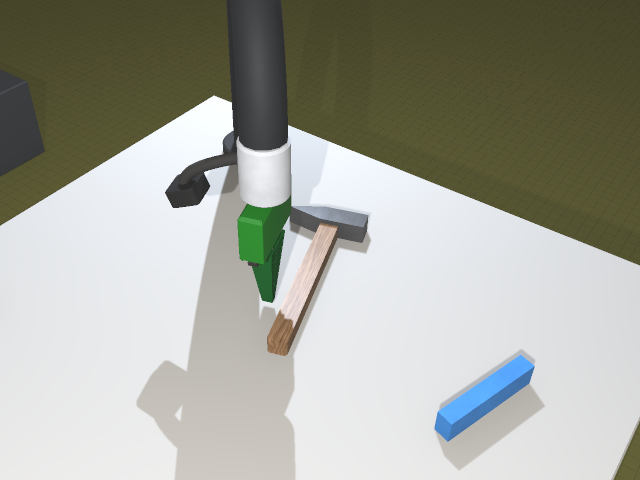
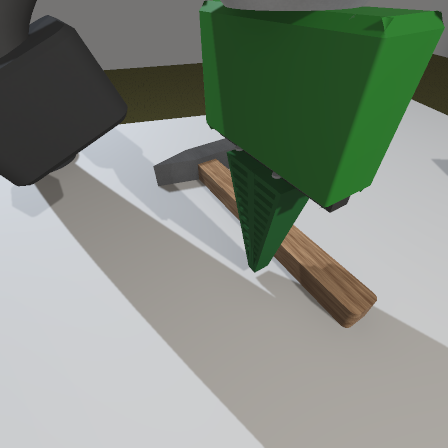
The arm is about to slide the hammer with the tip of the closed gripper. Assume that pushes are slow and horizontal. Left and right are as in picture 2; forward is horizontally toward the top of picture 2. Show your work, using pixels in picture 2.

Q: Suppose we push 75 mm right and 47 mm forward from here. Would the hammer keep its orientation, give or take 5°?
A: Center of mass: [210, 166]
Path: [258, 265] to [330, 226]
Looking along the push, its line passes 155 mm right of the center of mass.
Pushing on the right turns it counterclockwise.
Answer: No
